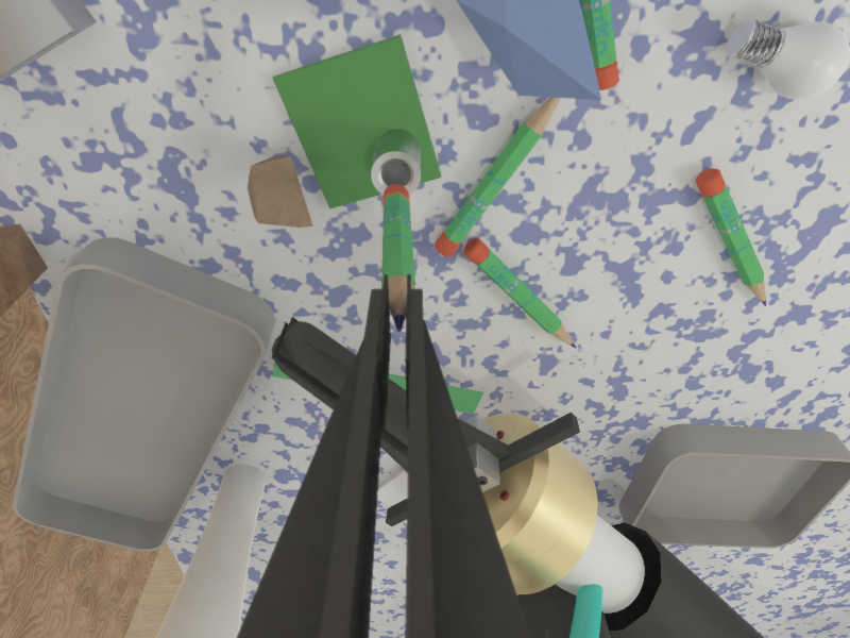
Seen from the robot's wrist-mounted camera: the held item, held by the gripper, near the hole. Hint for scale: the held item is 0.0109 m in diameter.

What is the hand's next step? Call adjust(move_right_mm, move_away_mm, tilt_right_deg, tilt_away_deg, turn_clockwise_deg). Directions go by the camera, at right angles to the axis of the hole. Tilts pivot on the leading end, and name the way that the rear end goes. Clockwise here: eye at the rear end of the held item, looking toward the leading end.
adjust(-0.6, -6.1, -2, 3, 0)
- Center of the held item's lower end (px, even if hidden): (396, 195)
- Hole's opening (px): (396, 175)
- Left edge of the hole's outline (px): (380, 174)
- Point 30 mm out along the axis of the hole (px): (393, 208)
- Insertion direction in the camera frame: [-0.01, -0.62, 0.78]
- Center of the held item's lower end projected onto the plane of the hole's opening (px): (396, 189)
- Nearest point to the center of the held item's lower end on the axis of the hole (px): (395, 182)
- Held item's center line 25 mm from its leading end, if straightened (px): (394, 225)
